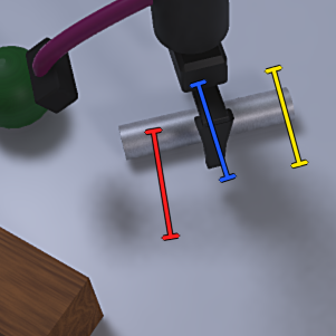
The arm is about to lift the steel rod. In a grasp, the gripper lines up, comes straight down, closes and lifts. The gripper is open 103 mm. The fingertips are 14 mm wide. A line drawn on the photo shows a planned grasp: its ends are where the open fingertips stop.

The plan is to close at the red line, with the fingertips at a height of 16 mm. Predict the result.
A finger hits the steel rod on the way in.
